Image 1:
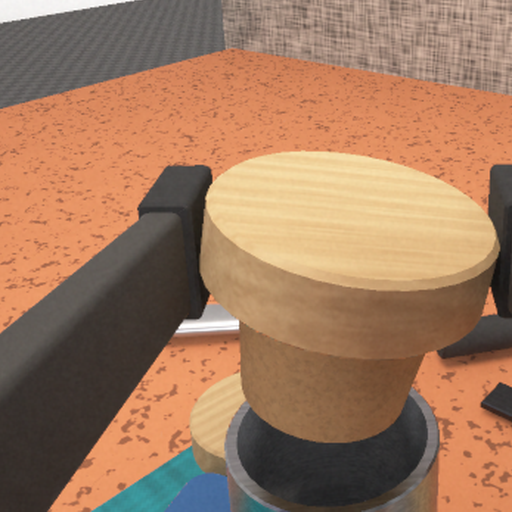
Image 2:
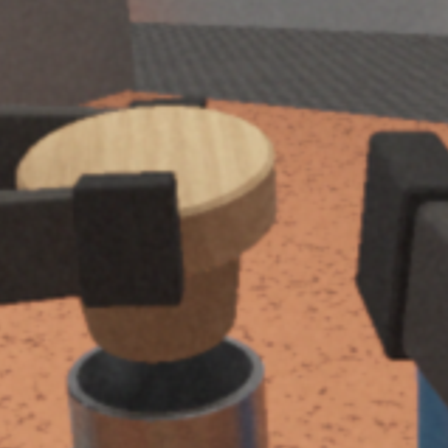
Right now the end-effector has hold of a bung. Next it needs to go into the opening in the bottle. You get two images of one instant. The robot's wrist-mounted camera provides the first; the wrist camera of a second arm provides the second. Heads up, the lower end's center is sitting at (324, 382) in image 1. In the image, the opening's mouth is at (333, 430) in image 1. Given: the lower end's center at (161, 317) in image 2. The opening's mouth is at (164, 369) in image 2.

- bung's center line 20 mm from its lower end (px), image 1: (342, 283)
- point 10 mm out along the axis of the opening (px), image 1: (331, 384)
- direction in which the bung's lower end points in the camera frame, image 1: [-0.18, 0.92, 0.35]
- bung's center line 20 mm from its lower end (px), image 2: (151, 225)
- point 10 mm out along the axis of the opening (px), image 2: (160, 321)
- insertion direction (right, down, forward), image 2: [0.09, 0.97, 0.23]
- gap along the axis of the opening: 10.3 mm
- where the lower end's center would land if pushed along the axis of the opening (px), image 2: (165, 366)
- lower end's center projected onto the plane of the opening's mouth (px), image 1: (325, 430)

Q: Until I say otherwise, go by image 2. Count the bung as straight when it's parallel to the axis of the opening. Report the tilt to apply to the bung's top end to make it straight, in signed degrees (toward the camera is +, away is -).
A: -10°

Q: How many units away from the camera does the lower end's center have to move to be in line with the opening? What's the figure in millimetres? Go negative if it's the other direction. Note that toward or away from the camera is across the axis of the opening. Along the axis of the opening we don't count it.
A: -1.2

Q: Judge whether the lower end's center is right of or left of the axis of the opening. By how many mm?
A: 0.3 mm right

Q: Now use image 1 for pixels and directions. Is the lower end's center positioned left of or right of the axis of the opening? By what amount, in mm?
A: 1.2 mm left
